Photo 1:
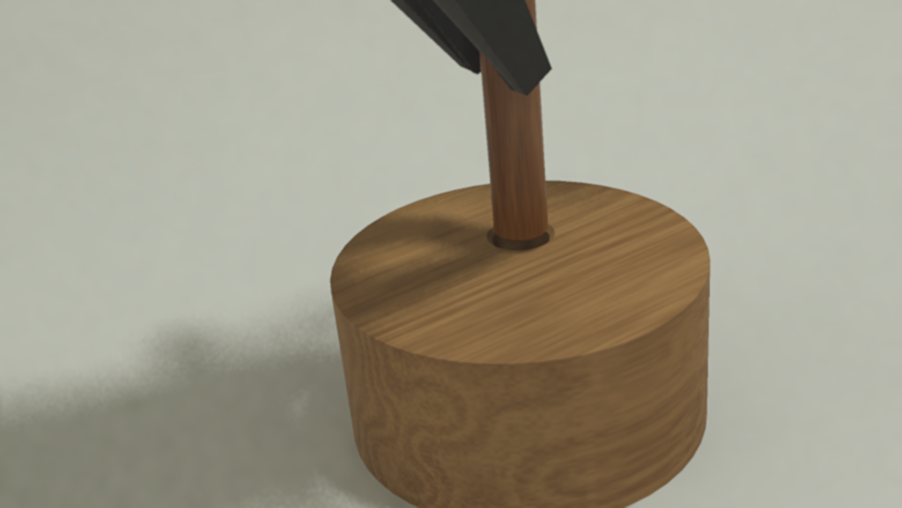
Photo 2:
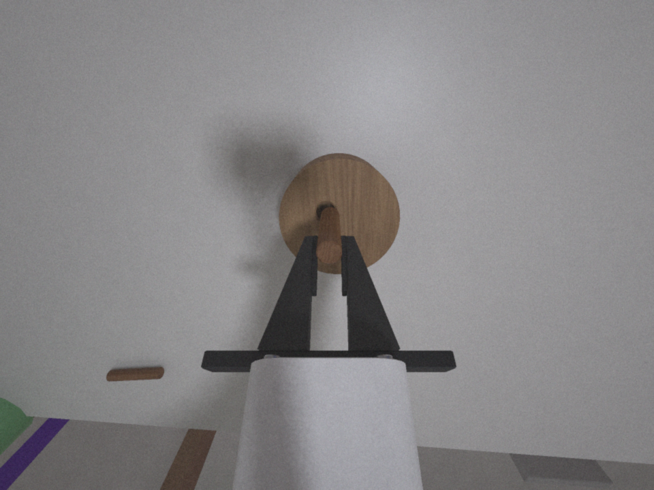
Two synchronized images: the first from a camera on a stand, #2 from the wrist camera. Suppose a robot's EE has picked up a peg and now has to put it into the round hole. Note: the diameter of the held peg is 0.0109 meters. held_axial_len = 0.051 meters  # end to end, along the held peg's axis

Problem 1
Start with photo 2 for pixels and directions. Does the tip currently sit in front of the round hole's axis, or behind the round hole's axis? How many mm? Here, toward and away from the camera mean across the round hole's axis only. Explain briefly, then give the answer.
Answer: Photo 2: tip at [330, 215], round hole at [325, 212]
Photo 1: tip at [521, 230], round hole at [520, 234]
Let g be the gap along the axis, d the offset away from photo 2's camera, and s the offset to the right in photo 2
s ≈ 2.6 mm
In photo 2 it looks 1.9 mm out along the axis: 0.29 g + 0.96 d - 0.03 s = 1.9
In photo 1 it looks 0.8 mm out along the axis: 0.89 g - 0.23 d - 0.39 s = 0.8
Solving: g = 2.4 mm, d = 1.3 mm
So: behind, 1.3 mm
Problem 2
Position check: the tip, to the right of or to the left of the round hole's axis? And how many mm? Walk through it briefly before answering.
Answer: Tip at [330, 215], round hole at [325, 212]
Gap along the axis ≈ 2.4 mm
Pushed straight in, it lands at [330, 214]
Its miss has a component of 4.4 px to the right
Scale that way ≈ 1.66 px/mm
Offset = 4.4 / 1.66 = 2.7 mm
So: right, 2.7 mm
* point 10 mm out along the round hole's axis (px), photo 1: [517, 189]
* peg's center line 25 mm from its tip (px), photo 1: [513, 112]
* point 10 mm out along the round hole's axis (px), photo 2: [325, 217]
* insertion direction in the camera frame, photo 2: [0.00, -0.42, 0.91]
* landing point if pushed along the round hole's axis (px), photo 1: [521, 240]
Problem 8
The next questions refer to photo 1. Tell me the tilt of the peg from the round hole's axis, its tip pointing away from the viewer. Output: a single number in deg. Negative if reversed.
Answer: 0
